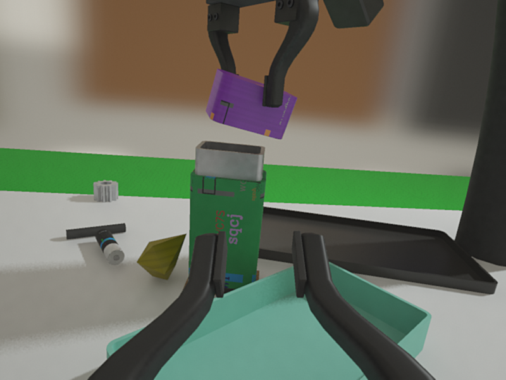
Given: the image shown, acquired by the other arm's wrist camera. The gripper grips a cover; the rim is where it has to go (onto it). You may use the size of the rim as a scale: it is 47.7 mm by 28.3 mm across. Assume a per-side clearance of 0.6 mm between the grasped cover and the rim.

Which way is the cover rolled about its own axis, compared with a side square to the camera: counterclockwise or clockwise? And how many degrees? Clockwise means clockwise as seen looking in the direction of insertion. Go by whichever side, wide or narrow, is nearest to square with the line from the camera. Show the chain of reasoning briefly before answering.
Across its leading end, its midline runs from [207, 114] to [277, 134]
Square to the camera, that would run from [207, 112] to [279, 137]
So it's rolled about 17° counterclockwise
So: 17° counterclockwise
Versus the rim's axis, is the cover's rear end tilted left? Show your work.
Leading end at [243, 124]
20 mm back along its center line: [252, 97]
If it were straight, that would be at [245, 95]
The difference has a component of 6.9 px right
At about 1.47 px/mm, that's 6.9 / 1.47 = 4.7 mm
Its rear end leans asin(4.7 / 20) = 14° that way, so its leading end points left
So: no
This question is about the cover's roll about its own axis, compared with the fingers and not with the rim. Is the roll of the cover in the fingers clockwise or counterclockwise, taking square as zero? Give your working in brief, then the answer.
Across its leading end, its midline runs from [207, 114] to [277, 134]
Square in the fingers, that would run from [211, 118] to [271, 130]
So it's rolled about 21° clockwise
So: clockwise
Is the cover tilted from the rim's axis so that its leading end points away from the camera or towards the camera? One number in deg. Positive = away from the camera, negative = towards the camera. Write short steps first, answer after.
If it were straight, the cover would be seen about 81° from end-on
It's seen about 80° from end-on
Its rear end leans 81 - 80 = 1° towards the camera, so its leading end points away from the camera
So: 1
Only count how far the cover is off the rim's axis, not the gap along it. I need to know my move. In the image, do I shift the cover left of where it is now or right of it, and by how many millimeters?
Left of it, 7.4 mm
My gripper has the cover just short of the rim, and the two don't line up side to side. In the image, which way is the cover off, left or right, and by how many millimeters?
Right, 7.4 mm
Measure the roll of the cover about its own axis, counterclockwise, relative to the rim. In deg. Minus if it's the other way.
19
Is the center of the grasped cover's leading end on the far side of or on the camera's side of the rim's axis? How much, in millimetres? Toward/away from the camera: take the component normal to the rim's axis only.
Hard to tell from this view: probably between 1.0 mm to the camera's side and 13.0 mm to the far side. I'd look again from closer, or from another side.
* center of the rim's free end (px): [231, 147]
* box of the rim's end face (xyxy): [194, 140, 265, 155]
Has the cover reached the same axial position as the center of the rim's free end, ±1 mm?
no
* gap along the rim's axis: 16.5 mm
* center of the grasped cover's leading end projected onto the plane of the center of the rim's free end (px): [241, 147]
